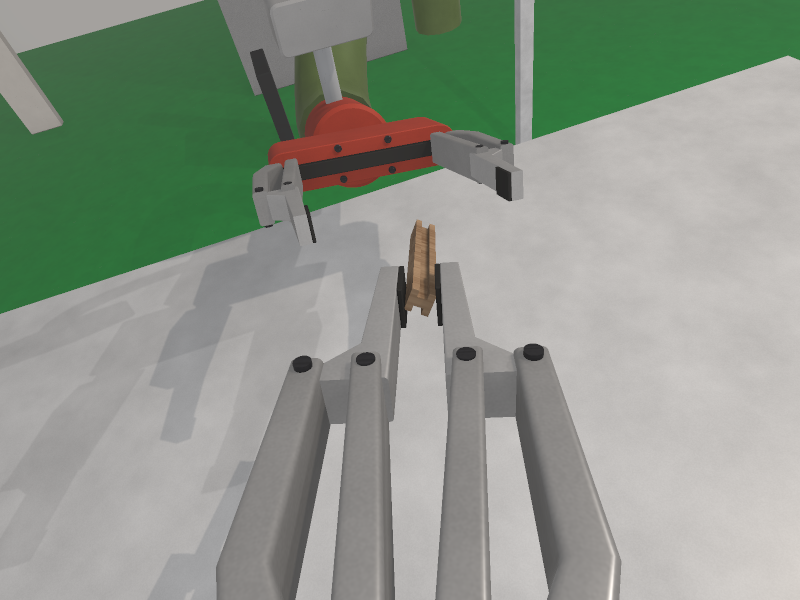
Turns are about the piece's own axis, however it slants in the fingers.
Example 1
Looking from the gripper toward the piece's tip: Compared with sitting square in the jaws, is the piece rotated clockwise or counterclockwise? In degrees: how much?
Clockwise, 24°
